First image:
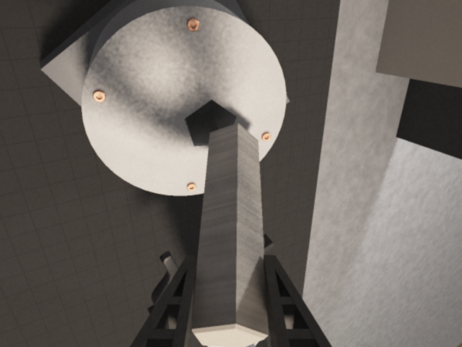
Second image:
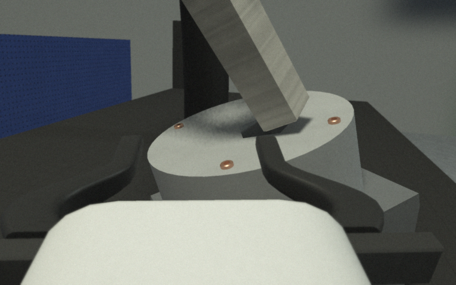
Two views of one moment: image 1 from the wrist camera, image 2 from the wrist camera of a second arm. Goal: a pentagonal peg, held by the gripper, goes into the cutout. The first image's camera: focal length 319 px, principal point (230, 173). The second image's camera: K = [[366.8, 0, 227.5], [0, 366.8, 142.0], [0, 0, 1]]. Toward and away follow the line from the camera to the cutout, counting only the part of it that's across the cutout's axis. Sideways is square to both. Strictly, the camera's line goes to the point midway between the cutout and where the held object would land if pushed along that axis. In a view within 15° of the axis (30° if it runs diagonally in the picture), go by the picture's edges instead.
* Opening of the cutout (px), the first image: (210, 125)
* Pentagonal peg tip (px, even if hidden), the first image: (232, 140)
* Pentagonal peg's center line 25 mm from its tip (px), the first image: (231, 173)
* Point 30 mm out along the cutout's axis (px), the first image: (222, 153)
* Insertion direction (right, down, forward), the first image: [-0.25, -0.59, 0.77]
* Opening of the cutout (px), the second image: (264, 125)
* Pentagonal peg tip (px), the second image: (283, 113)
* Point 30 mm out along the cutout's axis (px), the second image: (252, 70)
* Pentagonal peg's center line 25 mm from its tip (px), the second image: (259, 72)
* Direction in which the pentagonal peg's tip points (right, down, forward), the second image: [0.51, 0.73, 0.46]
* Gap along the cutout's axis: 7.4 mm
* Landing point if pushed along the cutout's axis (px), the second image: (286, 127)
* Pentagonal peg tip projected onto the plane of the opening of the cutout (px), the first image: (229, 134)
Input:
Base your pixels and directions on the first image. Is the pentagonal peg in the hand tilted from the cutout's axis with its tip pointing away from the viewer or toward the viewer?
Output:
Toward
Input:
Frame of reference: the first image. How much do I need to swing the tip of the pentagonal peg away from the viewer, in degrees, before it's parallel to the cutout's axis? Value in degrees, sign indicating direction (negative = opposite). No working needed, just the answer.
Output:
5
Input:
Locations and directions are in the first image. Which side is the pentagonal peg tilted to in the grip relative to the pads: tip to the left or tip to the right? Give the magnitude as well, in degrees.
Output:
Right, 1°
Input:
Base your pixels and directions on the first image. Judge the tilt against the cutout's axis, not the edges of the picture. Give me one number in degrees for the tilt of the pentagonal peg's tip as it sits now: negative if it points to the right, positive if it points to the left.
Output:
-19°
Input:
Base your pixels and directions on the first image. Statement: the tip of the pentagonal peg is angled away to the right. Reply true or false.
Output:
true
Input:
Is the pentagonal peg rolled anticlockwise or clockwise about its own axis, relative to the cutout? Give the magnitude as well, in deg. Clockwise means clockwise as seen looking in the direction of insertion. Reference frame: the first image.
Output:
Clockwise, 5°
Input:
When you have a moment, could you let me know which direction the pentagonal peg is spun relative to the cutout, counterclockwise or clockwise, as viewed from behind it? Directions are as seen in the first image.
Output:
Clockwise
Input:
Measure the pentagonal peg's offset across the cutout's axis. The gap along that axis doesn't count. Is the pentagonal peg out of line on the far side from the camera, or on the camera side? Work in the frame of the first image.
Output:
On the far side from the camera, 10.9 mm.
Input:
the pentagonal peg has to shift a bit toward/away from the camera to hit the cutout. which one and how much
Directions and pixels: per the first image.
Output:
toward, 10.9 mm
